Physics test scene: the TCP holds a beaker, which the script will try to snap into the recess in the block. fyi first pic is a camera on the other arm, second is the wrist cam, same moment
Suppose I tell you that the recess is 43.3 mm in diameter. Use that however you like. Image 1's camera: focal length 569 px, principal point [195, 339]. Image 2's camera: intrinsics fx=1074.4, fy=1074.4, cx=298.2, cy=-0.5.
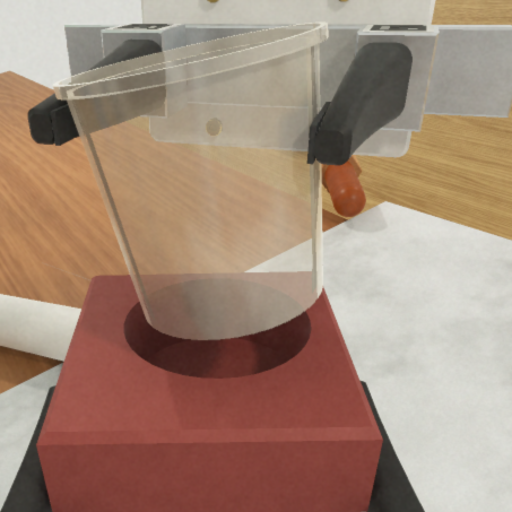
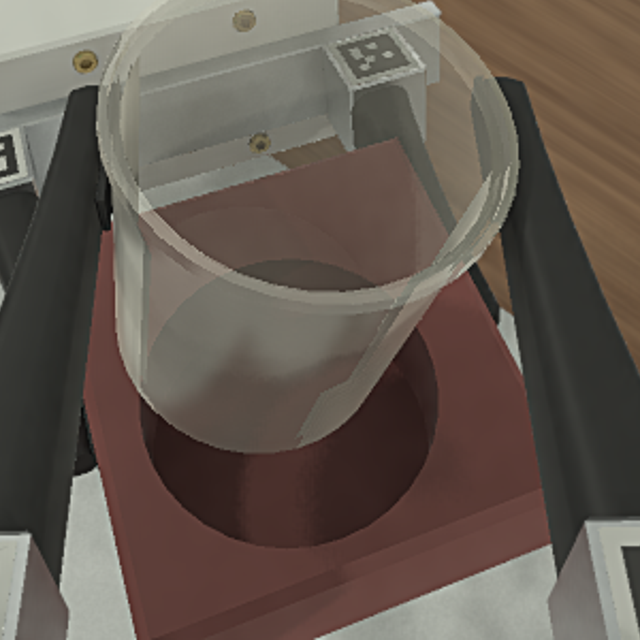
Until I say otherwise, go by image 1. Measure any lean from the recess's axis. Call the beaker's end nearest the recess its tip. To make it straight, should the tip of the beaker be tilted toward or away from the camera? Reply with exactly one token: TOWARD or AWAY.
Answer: AWAY

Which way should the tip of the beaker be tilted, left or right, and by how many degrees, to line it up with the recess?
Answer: Left, 10 degrees

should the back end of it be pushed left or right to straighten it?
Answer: right

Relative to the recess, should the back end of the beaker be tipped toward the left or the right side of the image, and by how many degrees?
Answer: Toward the right side, 10 degrees

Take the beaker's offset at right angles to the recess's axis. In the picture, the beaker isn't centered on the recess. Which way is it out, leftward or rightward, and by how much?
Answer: Rightward, 3.3 mm

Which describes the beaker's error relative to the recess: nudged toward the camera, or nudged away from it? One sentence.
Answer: It's nudged toward the camera.

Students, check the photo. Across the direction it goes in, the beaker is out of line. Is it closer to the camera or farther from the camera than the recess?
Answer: Closer
